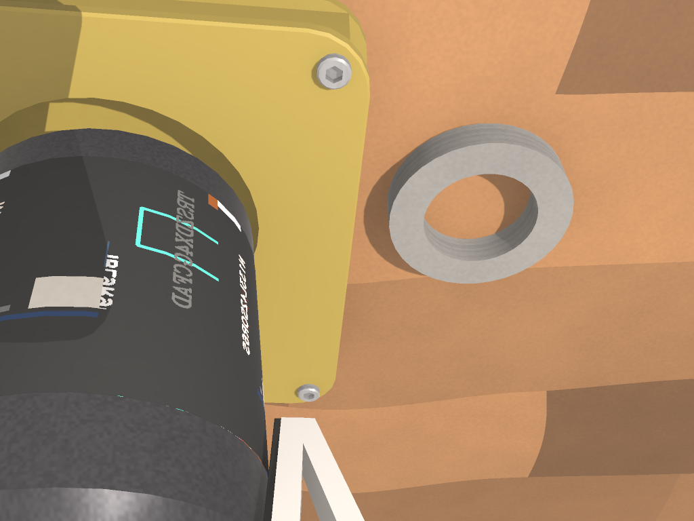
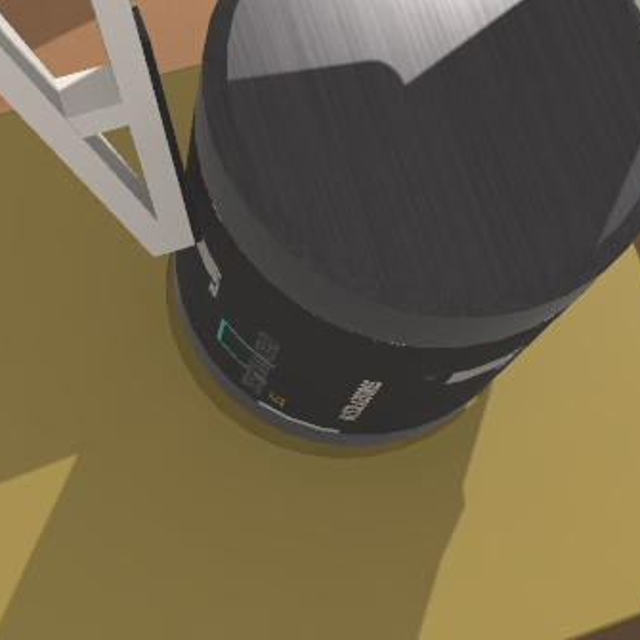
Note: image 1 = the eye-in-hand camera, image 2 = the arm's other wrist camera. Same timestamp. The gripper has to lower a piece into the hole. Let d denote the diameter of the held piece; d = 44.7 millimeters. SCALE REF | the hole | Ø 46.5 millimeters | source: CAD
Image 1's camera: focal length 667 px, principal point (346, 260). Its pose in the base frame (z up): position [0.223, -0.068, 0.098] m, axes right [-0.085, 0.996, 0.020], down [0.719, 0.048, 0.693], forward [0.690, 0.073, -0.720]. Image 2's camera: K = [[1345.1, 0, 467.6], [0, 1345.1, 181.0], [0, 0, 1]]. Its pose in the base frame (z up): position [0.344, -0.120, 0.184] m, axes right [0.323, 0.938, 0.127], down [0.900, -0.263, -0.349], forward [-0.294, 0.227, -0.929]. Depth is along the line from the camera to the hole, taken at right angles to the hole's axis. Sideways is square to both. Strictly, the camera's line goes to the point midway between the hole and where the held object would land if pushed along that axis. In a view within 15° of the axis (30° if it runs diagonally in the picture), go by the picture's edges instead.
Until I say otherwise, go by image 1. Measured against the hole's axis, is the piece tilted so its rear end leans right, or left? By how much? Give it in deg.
7° right
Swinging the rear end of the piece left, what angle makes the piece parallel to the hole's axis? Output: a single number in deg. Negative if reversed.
+7
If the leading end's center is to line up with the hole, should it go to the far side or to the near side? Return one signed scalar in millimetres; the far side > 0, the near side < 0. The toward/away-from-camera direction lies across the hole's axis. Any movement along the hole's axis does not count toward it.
-0.5
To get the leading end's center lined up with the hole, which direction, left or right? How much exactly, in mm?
0.3 mm left
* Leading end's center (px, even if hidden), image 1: (114, 238)
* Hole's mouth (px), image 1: (118, 221)
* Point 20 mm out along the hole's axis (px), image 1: (87, 311)
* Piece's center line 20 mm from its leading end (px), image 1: (100, 332)
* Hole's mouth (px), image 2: (345, 280)
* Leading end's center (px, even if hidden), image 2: (348, 277)
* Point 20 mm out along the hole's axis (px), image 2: (352, 233)
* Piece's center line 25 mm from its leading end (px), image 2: (385, 206)
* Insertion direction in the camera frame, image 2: [-0.13, 0.35, 0.93]
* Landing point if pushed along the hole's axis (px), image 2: (347, 284)
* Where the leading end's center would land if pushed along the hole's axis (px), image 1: (119, 224)
